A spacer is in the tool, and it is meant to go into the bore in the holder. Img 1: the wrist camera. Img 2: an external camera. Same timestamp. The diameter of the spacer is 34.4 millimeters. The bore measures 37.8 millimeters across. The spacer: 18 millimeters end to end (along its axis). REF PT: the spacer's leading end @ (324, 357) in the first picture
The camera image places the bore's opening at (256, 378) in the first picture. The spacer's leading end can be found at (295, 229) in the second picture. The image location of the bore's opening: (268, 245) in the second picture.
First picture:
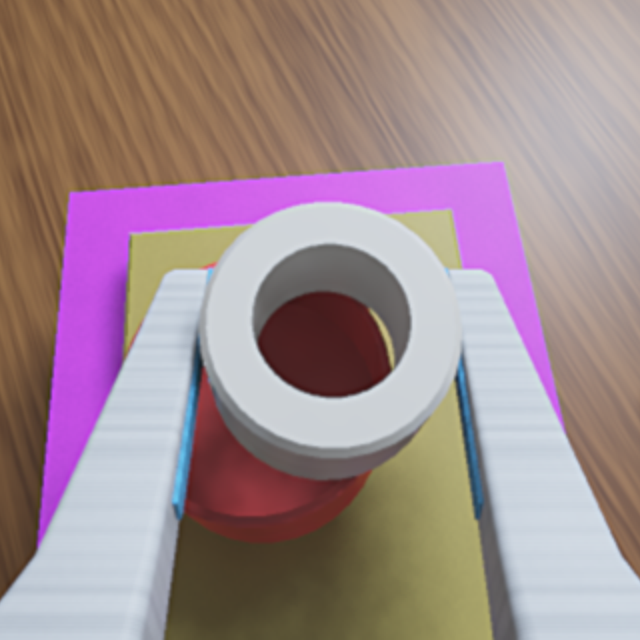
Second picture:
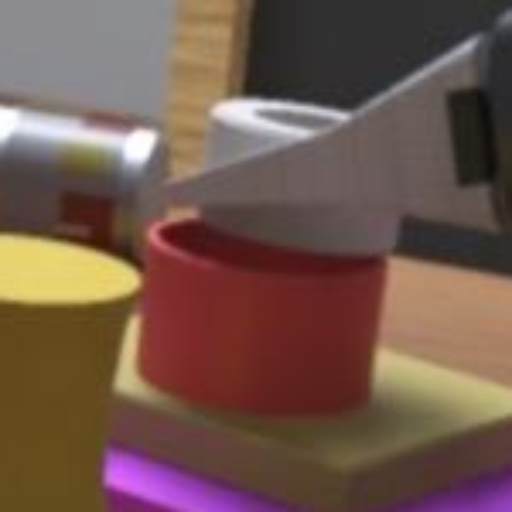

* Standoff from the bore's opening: 1 mm
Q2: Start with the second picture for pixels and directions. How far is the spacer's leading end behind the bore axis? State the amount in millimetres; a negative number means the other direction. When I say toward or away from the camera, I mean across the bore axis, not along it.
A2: 10
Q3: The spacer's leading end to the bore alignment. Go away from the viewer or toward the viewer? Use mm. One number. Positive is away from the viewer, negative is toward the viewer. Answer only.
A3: -10
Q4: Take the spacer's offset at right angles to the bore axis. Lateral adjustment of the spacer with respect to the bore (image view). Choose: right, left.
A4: Left
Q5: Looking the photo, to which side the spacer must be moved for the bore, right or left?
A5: Left
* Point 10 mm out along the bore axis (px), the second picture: (276, 186)
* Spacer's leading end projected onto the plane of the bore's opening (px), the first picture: (324, 359)
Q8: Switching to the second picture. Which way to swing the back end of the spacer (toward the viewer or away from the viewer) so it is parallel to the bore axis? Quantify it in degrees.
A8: Toward, 2°
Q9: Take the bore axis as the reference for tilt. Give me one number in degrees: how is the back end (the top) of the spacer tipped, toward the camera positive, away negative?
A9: -2°
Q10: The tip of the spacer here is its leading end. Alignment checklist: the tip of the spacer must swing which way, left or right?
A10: right
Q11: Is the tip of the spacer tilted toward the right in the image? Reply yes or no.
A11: no
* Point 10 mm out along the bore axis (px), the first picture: (251, 358)
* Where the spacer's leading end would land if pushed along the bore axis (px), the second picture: (294, 235)
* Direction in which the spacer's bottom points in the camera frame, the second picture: [-0.16, 0.91, 0.37]
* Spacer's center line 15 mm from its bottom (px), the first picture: (330, 324)
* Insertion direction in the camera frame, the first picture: [0.00, 0.51, 0.86]
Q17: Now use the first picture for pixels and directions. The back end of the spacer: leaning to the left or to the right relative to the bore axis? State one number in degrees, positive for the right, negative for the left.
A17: 3
